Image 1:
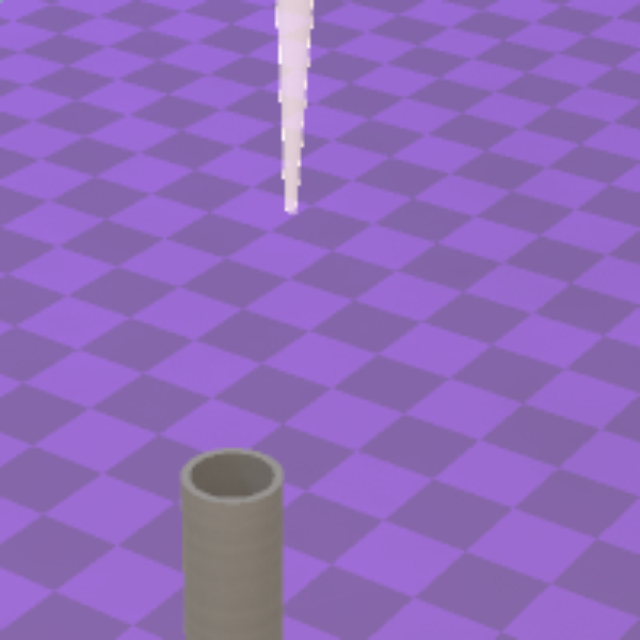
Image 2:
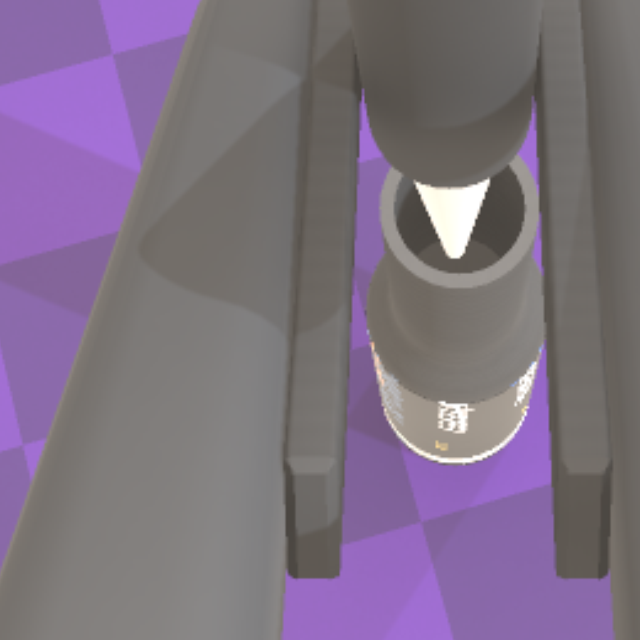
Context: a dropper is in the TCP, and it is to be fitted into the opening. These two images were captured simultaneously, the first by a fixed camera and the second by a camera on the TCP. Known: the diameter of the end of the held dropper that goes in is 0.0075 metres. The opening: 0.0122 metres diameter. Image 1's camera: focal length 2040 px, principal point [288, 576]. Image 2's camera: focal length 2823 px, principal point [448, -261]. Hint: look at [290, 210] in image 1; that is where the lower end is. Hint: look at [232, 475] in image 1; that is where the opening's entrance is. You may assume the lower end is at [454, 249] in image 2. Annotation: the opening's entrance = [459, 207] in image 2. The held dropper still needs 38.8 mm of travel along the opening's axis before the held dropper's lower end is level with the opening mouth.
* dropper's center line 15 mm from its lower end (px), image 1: [292, 106]
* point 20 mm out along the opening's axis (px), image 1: [231, 353]
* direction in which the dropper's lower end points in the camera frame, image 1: [-0.02, 0.82, 0.58]
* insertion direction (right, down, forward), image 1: [-0.01, 0.82, 0.58]
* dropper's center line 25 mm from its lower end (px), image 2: [452, 194]
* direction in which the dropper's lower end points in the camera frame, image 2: [0.01, 0.33, 0.95]
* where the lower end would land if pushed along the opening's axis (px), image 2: [453, 316]
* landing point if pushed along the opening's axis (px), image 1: [288, 454]
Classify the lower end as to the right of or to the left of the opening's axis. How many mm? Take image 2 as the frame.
1 mm left
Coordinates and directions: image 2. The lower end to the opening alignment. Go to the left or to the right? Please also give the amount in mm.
1 mm right
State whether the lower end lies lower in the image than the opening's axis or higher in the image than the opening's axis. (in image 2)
lower
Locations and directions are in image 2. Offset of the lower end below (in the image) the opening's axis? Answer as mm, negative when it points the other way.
10
